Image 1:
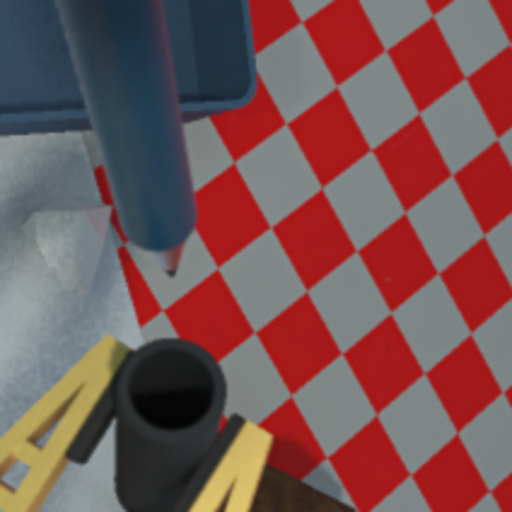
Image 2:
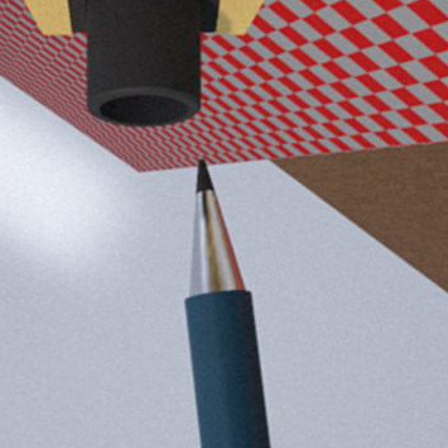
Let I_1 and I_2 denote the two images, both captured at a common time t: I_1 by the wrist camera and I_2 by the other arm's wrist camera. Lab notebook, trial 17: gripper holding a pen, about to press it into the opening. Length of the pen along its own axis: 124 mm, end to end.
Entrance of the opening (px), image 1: [171, 389]
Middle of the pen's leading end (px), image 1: [171, 273]
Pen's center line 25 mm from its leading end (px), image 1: [153, 195]
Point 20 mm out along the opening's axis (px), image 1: [178, 339]
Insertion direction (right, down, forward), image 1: [0.06, 0.31, 0.95]
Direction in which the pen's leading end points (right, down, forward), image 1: [0.18, 0.32, 0.93]
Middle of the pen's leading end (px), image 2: [201, 160]
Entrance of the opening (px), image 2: [143, 110]
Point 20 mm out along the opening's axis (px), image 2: [143, 273]
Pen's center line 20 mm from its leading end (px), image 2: [218, 304]
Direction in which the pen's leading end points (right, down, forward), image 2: [-0.11, -0.99, 0.13]
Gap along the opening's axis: 2.8 mm
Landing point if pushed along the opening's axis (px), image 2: [201, 139]
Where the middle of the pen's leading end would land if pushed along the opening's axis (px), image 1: [171, 281]

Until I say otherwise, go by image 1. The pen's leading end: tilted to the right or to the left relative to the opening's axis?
Right

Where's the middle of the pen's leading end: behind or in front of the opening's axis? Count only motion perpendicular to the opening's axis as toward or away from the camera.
Behind

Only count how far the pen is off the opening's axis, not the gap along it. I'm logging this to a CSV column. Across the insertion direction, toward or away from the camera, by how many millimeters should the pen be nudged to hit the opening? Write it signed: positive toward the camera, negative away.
14.5
